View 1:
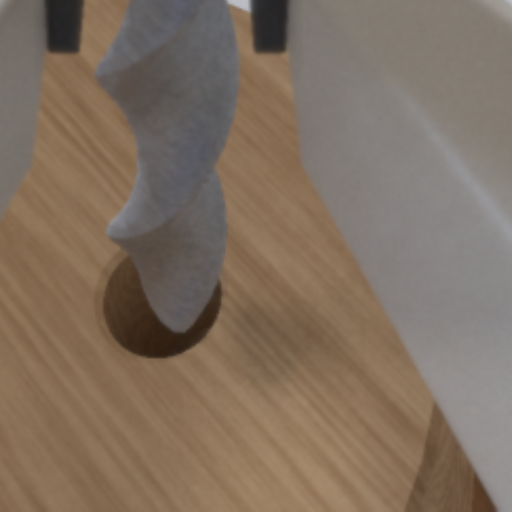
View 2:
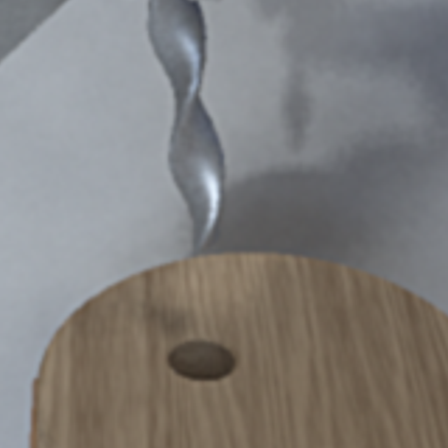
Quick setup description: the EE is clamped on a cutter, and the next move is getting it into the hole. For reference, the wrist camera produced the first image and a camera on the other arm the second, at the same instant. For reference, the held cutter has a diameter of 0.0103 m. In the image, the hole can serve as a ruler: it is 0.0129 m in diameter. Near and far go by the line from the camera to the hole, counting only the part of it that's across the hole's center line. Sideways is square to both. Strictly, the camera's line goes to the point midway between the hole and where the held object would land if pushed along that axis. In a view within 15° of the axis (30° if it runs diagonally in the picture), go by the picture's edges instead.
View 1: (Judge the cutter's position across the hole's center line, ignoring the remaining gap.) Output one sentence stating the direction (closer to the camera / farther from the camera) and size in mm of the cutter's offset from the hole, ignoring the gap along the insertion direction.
The cutter is 9 mm closer to the camera.
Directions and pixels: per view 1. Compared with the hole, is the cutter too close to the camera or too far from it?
Too close
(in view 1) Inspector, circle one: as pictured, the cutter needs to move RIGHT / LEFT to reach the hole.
Left
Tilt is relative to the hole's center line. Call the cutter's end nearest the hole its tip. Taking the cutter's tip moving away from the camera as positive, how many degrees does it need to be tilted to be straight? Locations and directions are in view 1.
-7°
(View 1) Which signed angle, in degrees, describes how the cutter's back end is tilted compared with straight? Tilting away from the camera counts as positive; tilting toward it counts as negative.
-7°
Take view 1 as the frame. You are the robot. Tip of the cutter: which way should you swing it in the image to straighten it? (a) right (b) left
a
